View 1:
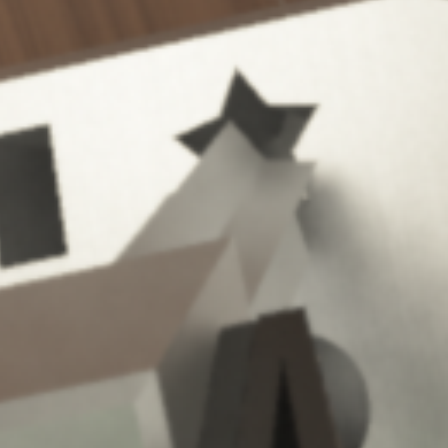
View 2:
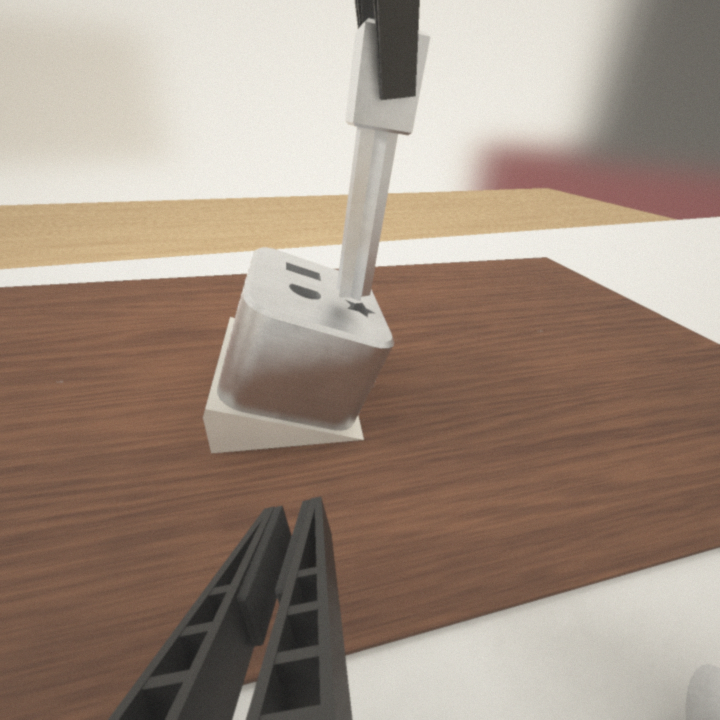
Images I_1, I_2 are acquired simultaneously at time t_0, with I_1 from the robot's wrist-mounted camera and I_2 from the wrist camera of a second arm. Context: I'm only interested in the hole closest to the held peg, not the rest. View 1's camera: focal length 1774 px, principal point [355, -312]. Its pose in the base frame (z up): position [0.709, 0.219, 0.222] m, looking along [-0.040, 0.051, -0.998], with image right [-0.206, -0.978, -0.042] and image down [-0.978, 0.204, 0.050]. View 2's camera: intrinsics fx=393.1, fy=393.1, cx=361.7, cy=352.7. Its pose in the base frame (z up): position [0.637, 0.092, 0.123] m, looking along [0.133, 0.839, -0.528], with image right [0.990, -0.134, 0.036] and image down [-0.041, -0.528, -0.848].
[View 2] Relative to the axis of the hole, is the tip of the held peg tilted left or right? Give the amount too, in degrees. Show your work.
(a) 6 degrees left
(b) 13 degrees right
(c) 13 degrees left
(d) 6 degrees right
Tip at [352, 293]
50 mm back along its center line: [371, 167]
If it were straight, that would be at [401, 176]
The difference has a component of 31.3 px left
At about 2.72 px/mm, that's 31.3 / 2.72 = 11.5 mm
Its tail end leans asin(11.5 / 50) = 13° that way, so its tip points right
Final answer: b

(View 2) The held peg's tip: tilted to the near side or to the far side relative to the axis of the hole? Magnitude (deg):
4 degrees to the far side

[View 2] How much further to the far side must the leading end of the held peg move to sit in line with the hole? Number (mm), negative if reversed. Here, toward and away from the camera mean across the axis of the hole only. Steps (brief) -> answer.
Tip at [352, 293], hole at [359, 308]
Gap along the axis ≈ 5.1 mm
Pushed straight in, it lands at [347, 304]
Its miss has a component of 1.1 px to the near side
Scale that way ≈ 0.8 px/mm
Offset = 1.1 / 0.8 = 1.4 mm
Final answer: 1.4
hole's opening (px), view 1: [250, 145]
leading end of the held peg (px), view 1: [247, 202]
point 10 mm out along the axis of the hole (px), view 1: [231, 140]
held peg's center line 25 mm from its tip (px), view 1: [207, 271]
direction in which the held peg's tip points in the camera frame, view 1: [0.07, 0.06, 1.00]
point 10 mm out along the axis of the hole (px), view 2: [368, 288]
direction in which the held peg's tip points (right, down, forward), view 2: [-0.15, 0.85, 0.50]
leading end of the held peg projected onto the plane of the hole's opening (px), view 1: [257, 203]
